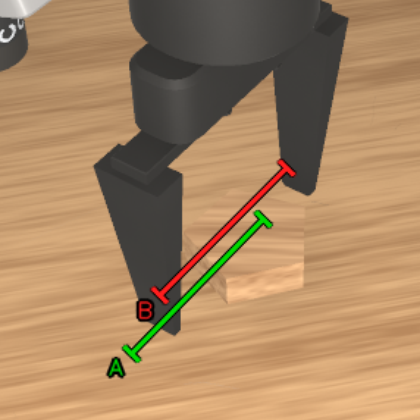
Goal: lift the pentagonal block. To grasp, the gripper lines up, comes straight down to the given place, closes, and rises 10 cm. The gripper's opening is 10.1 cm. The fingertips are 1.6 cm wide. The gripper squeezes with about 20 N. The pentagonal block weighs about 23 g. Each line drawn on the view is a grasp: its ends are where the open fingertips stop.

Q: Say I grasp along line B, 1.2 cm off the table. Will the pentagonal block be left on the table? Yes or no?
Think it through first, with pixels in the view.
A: Open fingertips: (159, 295) and (286, 168)
Way in: clear.
The fingers overlap it by 0.5 cm from their tips.
Width at the pads: 4.8 cm
Once gripped, the pads press on it about 20° from head-on.
Weight: about 23 g
Center of mass: (250, 245), 1.3 cm horizontally from the middle of where it's gripped
The pads can hold that.
Answer: No
